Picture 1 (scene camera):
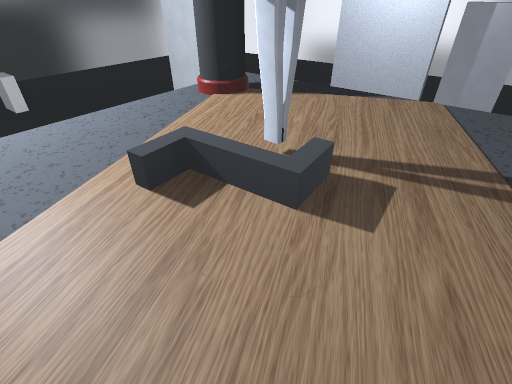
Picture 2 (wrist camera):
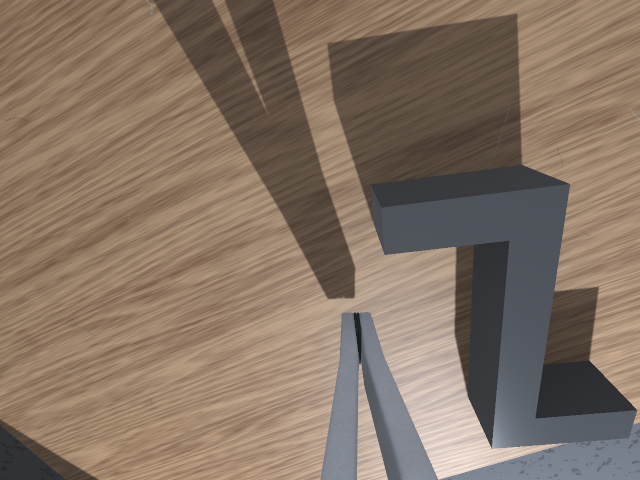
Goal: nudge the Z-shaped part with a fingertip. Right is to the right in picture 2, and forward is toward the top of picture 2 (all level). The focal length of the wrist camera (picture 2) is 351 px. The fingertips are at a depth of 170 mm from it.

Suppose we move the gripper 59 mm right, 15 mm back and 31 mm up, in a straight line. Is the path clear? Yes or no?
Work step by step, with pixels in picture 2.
Path of the gripper's tip: (356, 328) to (500, 405)
Height above the table: 12 mm to 43 mm
Nothing is in the way.
Answer: Yes
